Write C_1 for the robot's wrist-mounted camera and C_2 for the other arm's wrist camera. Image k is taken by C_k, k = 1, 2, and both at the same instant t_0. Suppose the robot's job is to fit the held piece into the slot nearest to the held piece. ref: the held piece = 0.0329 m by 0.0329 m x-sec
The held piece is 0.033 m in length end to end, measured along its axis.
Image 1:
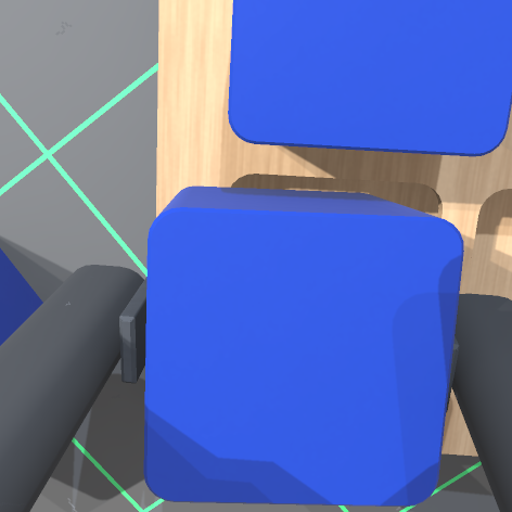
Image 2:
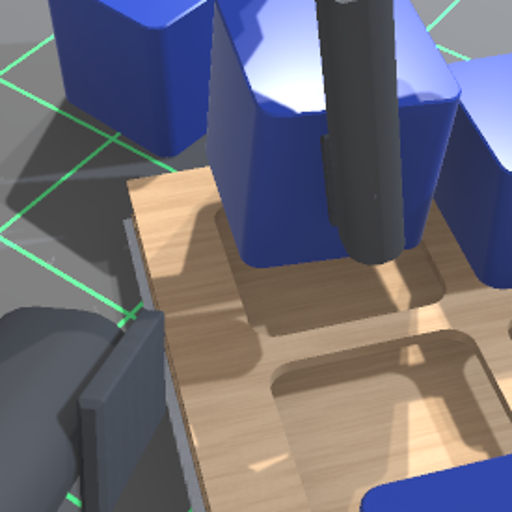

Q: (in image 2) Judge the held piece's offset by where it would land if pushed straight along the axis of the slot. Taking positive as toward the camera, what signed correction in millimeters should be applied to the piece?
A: +9 mm
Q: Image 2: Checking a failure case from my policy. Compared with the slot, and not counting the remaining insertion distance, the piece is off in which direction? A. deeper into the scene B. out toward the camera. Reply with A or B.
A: A
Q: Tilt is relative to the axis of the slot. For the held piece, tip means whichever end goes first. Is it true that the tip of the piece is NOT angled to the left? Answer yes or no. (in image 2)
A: no
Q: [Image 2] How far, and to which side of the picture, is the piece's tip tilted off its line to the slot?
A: 6° to the left
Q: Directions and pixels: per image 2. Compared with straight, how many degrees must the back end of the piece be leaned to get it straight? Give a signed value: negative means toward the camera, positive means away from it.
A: +2°
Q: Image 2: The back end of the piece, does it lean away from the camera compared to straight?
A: No
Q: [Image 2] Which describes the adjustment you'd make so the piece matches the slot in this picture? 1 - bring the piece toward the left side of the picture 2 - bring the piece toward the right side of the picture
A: 2
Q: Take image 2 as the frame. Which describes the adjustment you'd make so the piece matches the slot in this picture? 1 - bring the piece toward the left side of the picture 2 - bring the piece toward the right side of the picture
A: 2
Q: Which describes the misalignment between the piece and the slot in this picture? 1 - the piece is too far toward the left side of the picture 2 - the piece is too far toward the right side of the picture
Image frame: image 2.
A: 1
